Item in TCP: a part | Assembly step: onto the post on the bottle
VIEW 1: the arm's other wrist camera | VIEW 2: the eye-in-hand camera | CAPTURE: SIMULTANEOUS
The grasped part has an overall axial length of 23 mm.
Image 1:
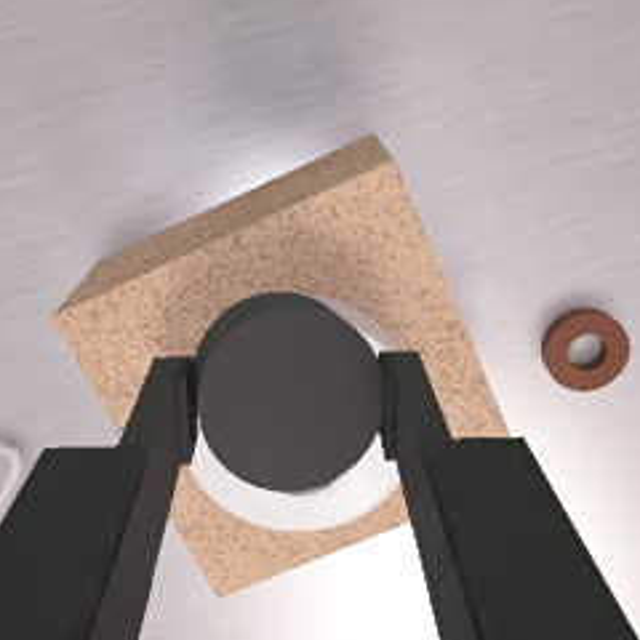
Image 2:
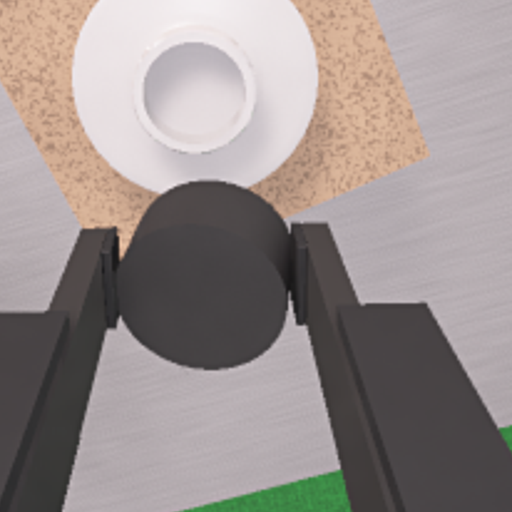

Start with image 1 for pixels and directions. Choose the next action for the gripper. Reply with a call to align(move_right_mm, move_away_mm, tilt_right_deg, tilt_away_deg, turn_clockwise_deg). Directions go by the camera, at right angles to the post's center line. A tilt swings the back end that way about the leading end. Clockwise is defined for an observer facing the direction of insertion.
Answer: align(5.8, 36.7, -9, 8, 0)
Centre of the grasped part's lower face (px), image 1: (277, 375)
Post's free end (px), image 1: (299, 451)
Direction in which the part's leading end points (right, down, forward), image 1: [-0.17, -0.18, 0.97]
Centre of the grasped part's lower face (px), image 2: (214, 250)
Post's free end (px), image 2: (194, 94)
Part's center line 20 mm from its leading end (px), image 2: (201, 293)
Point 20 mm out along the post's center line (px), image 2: (192, 109)
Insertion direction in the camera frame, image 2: [0.00, -0.33, 0.94]
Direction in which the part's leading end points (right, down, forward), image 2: [0.16, -0.46, 0.87]
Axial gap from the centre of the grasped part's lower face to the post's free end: 28.7 mm
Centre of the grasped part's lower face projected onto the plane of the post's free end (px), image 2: (213, 213)
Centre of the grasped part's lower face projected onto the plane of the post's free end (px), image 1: (279, 336)
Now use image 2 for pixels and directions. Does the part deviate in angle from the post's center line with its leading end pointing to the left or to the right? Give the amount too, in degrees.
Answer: Right, 9°
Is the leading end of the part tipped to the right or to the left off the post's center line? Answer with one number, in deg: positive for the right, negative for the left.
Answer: 9
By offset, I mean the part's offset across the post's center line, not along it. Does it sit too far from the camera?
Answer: Yes.
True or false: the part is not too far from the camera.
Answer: False
